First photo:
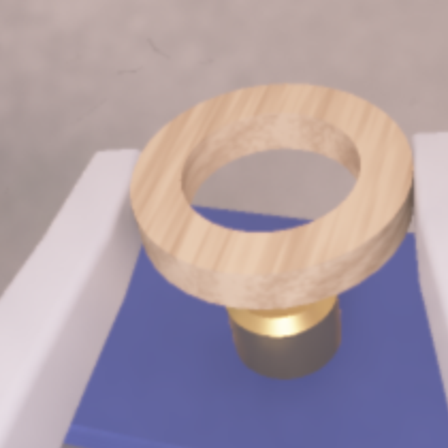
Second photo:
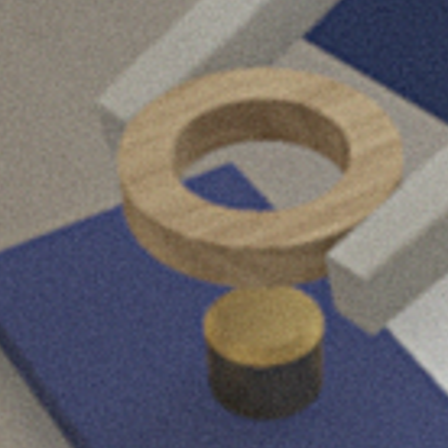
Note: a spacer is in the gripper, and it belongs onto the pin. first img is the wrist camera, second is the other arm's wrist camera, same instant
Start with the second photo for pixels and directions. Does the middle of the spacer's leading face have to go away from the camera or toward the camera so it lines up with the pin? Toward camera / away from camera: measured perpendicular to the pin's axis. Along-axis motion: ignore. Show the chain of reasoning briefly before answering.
The second photo: leading end at x=262, y=196, pin at x=263, y=313
The first photo: leading end at x=275, y=205, pin at x=279, y=283
Let g be the gap along the axis, d the offset away from the second photo's camera, and s the offset to the right in the second photo
s ≈ 0.6 mm
In the second photo it looks 17.3 mm out along the axis: 0.75 g + 0.66 d = 17.3
In the first photo it looks 12.0 mm out along the axis: 0.67 g - 0.58 d - 0.46 s = 12.0
Solving: g = 20.7 mm, d = 2.7 mm
=> Toward
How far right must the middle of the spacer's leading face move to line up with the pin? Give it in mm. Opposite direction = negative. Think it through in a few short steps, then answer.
Leading end at x=262, y=196, pin at x=263, y=313
Gap along the axis ≈ 20.6 mm
Pushed straight on, it lands at x=266, y=302
Its miss has a component of 3.5 px right
Scale that way ≈ 6.13 px/mm
Offset = 3.5 / 6.13 = 0.6 mm
=> -0.6
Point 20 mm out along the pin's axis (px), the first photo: x=265, y=198
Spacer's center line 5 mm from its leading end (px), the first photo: x=271, y=180
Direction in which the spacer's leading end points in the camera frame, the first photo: [0.04, 0.66, 0.75]
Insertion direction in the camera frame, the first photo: [0.04, 0.66, 0.75]
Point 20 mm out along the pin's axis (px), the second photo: x=258, y=211
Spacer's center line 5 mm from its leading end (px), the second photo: x=261, y=167
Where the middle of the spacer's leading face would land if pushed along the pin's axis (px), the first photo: x=288, y=293
